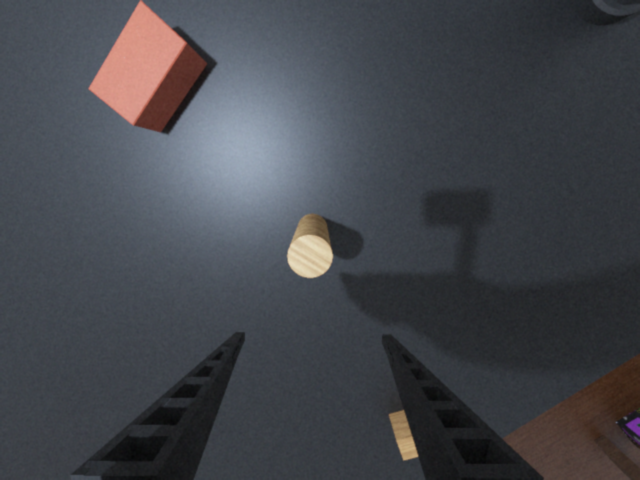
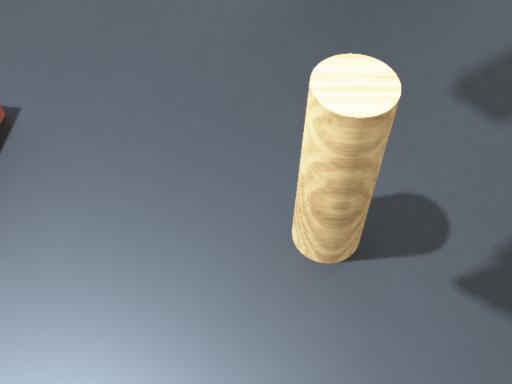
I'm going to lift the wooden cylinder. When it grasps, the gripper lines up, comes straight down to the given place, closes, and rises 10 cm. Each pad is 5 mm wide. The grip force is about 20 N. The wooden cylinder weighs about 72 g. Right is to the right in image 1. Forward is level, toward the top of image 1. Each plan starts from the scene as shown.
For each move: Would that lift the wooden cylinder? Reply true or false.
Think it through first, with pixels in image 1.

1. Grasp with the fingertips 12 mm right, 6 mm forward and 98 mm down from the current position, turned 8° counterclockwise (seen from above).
Open fingertips: (287, 268) and (368, 259)
Their height above the table: 92 mm
Way in: clear.
The fingers overlap it by 20 mm from their tips.
They only catch its edge, so the first finger pushes it aside.
Answer: false

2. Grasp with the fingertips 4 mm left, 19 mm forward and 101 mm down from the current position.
Open fingertips: (269, 248) and (351, 250)
Their height above the table: 89 mm
Way in: clear.
The fingers overlap it by 23 mm from their tips.
Width at the pads: 36 mm
Once gripped, the pads press on it head-on.
Weight: about 72 g
Center of mass: (311, 239), 1 mm horizontally from the middle of where it's gripped
The pads can hold that.
Answer: true

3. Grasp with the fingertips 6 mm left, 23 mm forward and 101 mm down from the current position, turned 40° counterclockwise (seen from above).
Open fingertips: (277, 269) and (341, 220)
Their height above the table: 89 mm
Way in: clear.
The fingers overlap it by 23 mm from their tips.
Width at the pads: 36 mm
Once gripped, the pads press on it about 5° from head-on.
Weight: about 72 g
Center of mass: (311, 239), 4 mm horizontally from the middle of where it's gripped
The pads can hold that.
Answer: true

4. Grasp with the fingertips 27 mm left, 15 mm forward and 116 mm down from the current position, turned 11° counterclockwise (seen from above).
Open fingertips: (250, 254) and (325, 242)
Their height above the table: 74 mm
Way in: a finger hits the wooden cylinder at (326, 252).
Answer: false

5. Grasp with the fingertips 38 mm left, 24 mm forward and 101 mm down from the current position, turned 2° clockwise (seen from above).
Open fingertips: (232, 241) and (315, 246)
Their height above the table: 89 mm
Way in: a finger hits the wooden cylinder at (315, 251).
Answer: false
